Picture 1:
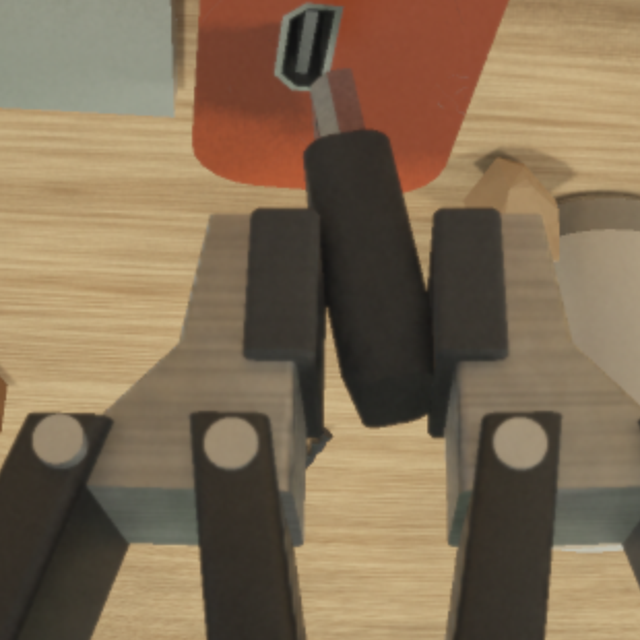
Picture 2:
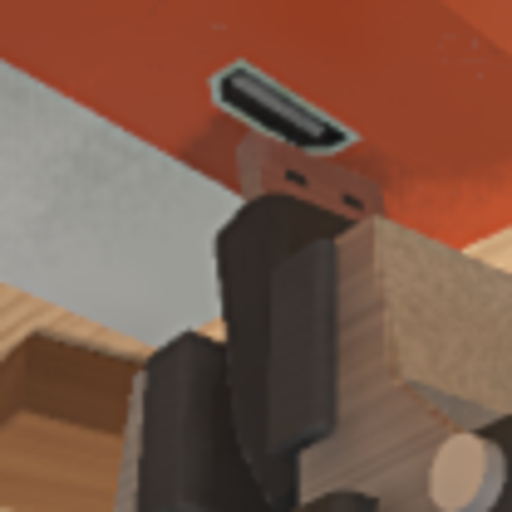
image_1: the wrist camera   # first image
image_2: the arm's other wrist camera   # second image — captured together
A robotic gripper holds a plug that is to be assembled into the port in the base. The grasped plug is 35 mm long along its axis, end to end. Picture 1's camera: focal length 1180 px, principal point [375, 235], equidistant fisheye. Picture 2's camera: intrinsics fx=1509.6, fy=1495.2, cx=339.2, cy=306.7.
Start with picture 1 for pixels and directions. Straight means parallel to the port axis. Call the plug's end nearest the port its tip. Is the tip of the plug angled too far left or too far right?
Too far left

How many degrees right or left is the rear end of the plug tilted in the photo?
11° right.

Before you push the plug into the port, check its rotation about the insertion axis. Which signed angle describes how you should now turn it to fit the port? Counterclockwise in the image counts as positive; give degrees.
-9°

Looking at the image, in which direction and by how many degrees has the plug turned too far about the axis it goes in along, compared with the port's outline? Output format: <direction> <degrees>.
counterclockwise 9

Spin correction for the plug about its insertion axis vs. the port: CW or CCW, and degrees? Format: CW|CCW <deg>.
CW 9

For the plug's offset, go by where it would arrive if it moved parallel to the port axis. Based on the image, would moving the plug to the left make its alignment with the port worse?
No

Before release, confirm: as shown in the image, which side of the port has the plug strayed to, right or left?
Right

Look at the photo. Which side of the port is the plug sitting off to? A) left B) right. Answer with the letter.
B
